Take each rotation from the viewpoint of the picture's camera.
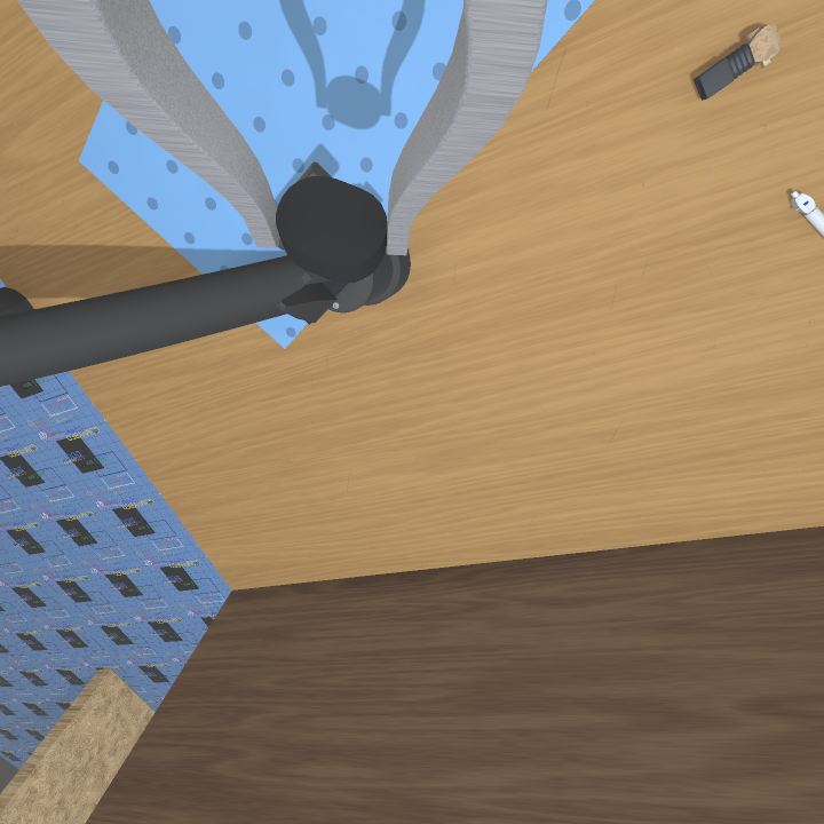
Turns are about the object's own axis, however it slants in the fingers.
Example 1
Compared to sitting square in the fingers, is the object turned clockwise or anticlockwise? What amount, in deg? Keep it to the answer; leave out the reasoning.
Clockwise, 20°
